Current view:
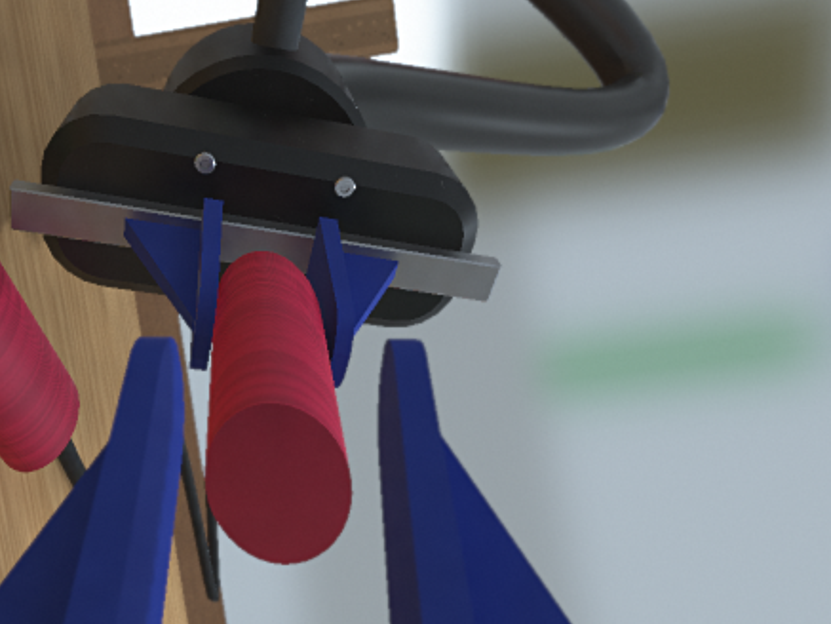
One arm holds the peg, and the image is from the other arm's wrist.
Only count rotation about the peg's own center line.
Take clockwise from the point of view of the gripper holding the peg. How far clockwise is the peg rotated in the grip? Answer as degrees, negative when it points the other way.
20
